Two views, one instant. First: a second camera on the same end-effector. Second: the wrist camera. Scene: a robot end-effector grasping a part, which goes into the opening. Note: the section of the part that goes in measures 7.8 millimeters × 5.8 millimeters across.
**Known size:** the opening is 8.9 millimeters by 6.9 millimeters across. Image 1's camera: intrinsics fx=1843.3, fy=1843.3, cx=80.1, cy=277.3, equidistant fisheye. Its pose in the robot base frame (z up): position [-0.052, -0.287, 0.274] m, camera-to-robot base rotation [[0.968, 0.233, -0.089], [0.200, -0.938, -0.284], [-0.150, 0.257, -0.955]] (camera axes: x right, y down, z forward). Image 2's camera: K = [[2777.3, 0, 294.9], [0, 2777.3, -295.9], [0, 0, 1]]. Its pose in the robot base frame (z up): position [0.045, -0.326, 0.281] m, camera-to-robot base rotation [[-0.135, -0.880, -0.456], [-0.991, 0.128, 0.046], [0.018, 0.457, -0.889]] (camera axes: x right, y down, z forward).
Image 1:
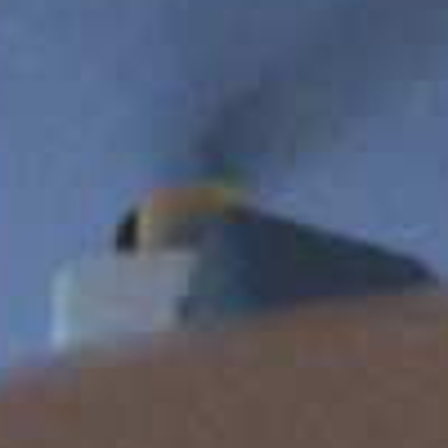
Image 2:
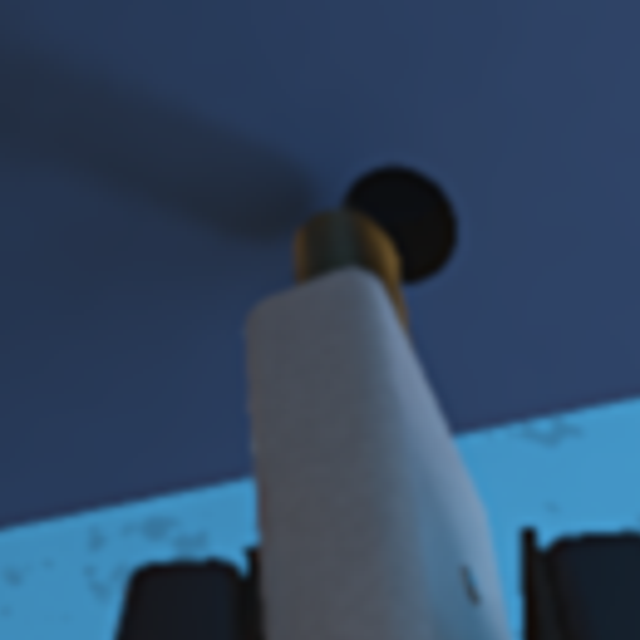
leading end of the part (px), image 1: [194, 218]
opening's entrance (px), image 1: [177, 245]
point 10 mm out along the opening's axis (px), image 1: [162, 283]
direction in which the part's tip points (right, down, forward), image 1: [0.00, -0.34, 0.94]
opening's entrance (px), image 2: [398, 226]
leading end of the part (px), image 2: [345, 264]
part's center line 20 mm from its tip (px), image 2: [372, 458]
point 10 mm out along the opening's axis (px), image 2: [407, 338]
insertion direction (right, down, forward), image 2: [-0.02, -0.46, 0.89]
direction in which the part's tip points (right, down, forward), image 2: [-0.05, -0.30, 0.95]
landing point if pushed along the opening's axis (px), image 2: [342, 220]
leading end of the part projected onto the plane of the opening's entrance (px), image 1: [199, 205]
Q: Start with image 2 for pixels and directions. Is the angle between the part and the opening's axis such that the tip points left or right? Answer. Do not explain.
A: left
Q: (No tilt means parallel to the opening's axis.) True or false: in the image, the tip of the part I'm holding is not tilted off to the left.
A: False
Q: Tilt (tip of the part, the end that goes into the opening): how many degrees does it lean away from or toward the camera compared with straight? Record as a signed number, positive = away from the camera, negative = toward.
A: 10°
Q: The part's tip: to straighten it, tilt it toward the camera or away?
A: Toward, by 10°.
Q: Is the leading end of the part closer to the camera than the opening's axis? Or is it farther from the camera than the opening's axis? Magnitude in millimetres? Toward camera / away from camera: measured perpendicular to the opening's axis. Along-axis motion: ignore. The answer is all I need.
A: 1 mm closer
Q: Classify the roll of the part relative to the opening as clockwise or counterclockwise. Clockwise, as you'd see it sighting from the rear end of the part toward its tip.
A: counterclockwise
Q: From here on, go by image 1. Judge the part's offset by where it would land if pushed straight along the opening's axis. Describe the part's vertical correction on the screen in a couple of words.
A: Move it down
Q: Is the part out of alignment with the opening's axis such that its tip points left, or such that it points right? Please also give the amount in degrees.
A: 9 degrees left
